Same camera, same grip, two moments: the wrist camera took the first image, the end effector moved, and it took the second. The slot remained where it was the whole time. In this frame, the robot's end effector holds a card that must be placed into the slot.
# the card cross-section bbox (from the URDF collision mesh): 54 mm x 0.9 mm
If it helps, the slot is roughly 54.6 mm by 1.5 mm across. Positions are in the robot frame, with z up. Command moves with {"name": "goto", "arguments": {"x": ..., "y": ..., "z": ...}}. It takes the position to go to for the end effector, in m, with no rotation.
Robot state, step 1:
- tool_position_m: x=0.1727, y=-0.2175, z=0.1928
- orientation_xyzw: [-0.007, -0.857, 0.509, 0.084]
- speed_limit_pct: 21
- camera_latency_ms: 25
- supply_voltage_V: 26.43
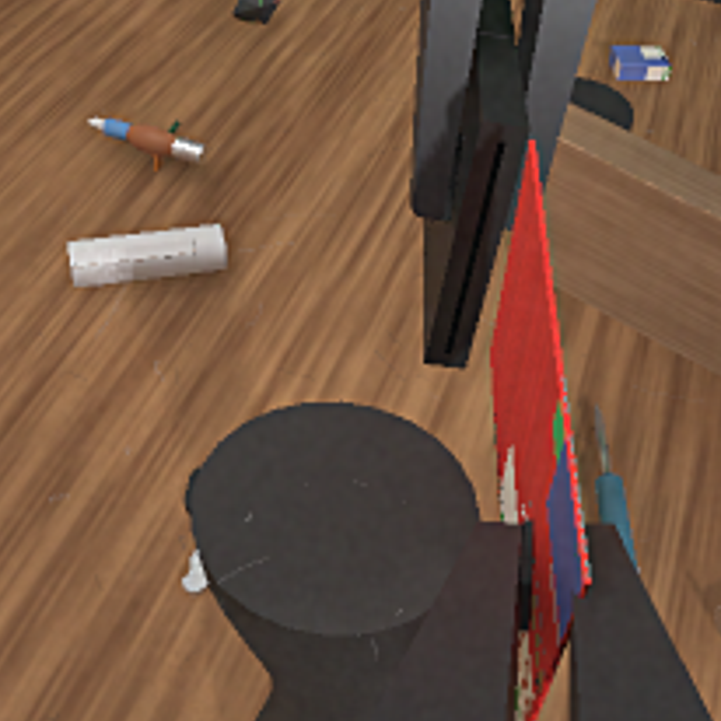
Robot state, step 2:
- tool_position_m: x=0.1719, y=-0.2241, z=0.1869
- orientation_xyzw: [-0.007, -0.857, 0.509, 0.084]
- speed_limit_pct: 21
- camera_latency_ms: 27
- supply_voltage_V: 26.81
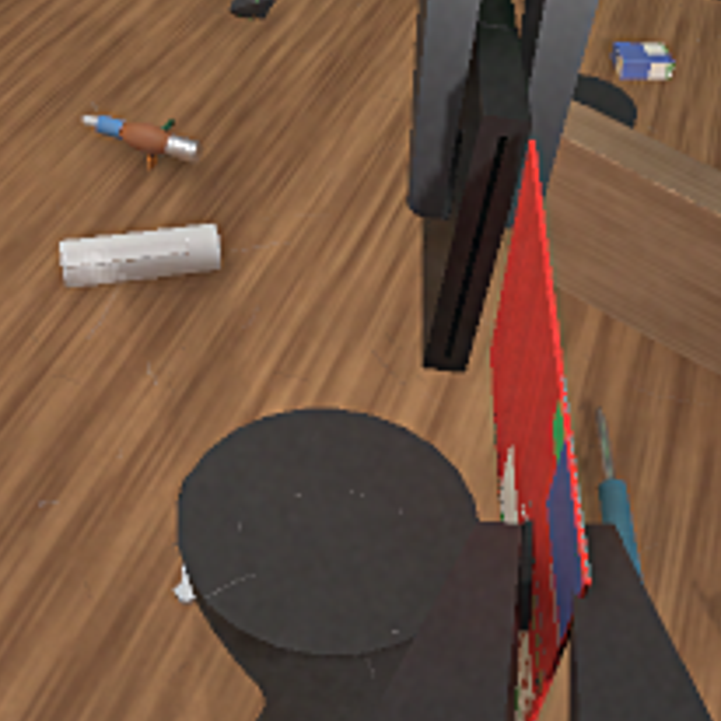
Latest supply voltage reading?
26.81 V
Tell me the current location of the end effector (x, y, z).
x=0.1719, y=-0.2241, z=0.1869
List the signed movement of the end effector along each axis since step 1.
x=-0.0008, y=-0.0066, z=-0.0059
